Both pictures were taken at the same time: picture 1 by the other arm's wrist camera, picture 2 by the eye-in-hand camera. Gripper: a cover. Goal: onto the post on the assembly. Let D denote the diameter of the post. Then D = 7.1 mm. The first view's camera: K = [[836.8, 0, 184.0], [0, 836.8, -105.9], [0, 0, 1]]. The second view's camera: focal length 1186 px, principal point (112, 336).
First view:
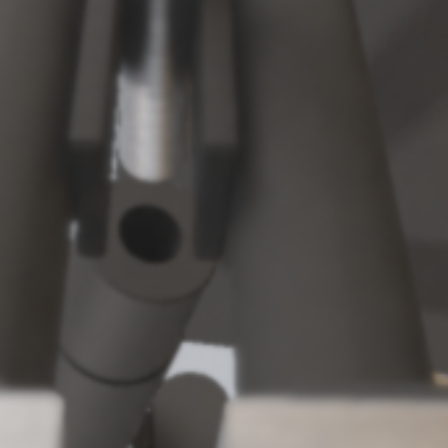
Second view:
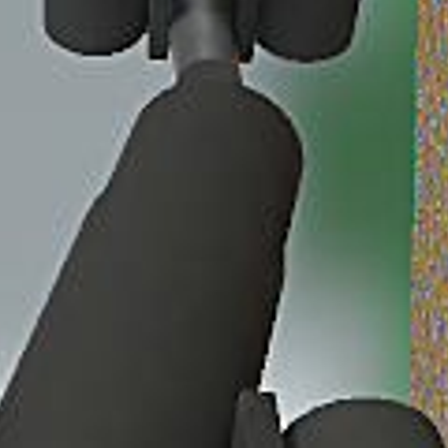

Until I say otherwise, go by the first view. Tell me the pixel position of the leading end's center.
(150, 233)

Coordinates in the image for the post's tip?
(153, 154)

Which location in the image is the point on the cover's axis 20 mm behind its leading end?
(108, 330)

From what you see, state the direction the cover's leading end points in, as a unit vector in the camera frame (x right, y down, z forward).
[0.28, -0.82, -0.51]

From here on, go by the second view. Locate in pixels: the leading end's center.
(216, 156)

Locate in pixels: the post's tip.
(208, 90)

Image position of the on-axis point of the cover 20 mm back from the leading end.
(171, 287)

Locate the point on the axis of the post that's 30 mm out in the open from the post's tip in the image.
(230, 262)

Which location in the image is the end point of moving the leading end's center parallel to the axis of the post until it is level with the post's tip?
(208, 92)

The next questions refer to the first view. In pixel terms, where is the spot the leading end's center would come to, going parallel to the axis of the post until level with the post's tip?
(153, 152)

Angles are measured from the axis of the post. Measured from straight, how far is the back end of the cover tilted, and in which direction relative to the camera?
3°, away from the camera

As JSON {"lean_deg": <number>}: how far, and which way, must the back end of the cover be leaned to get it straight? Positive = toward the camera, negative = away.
{"lean_deg": 3}

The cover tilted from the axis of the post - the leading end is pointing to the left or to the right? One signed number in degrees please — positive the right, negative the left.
14
